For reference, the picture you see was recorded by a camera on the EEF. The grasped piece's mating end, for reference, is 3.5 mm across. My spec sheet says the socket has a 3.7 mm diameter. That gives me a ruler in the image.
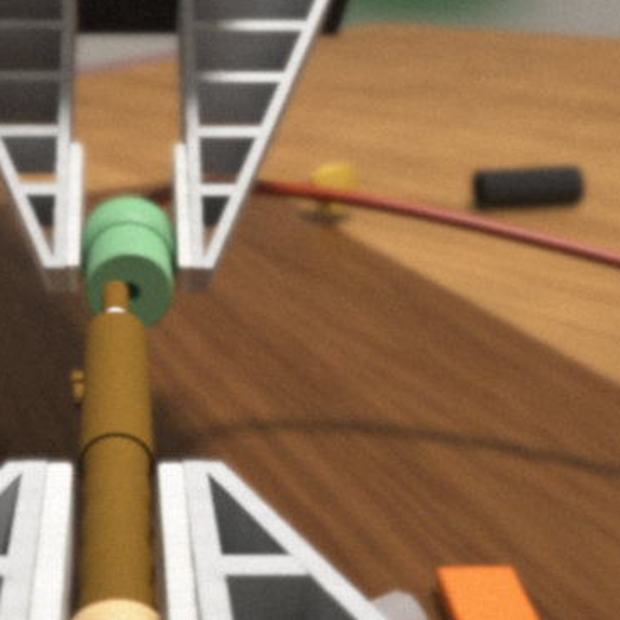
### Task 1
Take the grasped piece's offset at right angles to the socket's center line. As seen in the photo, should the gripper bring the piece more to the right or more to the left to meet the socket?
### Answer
It should bring it more to the right.

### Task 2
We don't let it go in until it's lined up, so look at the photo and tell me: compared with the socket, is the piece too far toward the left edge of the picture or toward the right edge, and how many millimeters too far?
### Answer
Toward the left edge, 2 mm

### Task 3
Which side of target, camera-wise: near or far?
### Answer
Near.

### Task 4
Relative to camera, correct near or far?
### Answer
Far

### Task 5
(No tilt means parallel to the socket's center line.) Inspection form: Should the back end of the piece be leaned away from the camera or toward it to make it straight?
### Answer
The back end should be leaned 4° toward the camera.

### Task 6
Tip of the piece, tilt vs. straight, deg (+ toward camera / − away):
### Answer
4°
